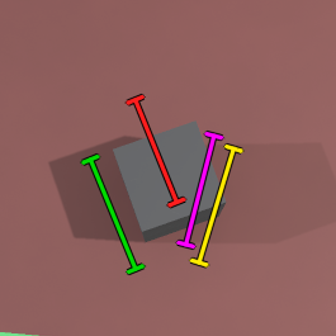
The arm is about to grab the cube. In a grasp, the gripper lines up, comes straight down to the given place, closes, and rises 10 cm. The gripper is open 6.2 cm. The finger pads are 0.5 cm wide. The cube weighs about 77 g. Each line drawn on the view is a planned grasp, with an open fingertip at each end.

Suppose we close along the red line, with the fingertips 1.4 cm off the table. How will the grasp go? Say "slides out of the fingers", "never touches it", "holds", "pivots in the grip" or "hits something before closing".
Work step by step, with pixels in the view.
Open fingertips: (135, 99) and (176, 202)
Way in: a finger hits the cube at (176, 206).
Answer: hits something before closing
